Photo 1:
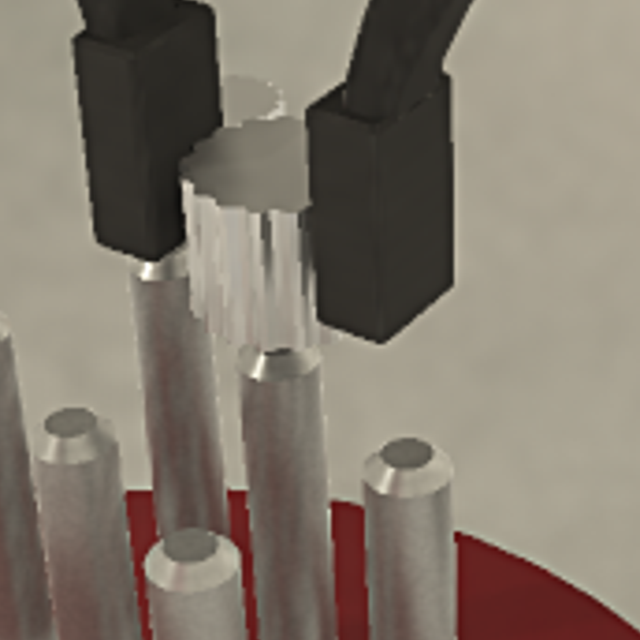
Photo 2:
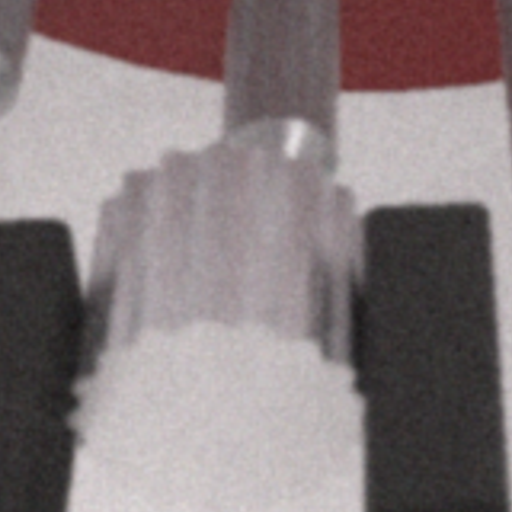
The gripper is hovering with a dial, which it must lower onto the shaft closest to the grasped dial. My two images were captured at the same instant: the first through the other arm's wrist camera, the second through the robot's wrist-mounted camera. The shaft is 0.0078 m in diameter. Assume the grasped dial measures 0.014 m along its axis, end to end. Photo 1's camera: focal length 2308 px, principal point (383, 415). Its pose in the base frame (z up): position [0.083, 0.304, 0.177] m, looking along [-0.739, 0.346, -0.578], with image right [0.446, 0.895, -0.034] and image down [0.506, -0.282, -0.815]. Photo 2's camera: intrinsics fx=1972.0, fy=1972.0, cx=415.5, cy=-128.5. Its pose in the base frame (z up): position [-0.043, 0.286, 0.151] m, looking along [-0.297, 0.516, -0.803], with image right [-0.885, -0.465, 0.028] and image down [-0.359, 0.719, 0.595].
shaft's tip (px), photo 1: (277, 342)
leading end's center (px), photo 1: (287, 298)
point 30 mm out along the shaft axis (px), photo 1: (255, 41)
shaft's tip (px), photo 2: (277, 180)
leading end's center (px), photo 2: (233, 240)
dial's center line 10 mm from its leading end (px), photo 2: (224, 369)
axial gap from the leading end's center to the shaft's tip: 6 mm
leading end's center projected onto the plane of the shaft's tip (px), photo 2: (238, 168)
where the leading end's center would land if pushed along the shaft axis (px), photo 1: (291, 356)
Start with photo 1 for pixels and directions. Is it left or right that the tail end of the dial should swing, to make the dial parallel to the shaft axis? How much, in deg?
left, 0.3°
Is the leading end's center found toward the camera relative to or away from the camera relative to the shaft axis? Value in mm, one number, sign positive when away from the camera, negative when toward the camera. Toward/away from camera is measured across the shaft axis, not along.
-2
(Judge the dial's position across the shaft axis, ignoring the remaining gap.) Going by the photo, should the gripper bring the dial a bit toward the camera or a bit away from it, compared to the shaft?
A bit away from the camera, 2 mm.
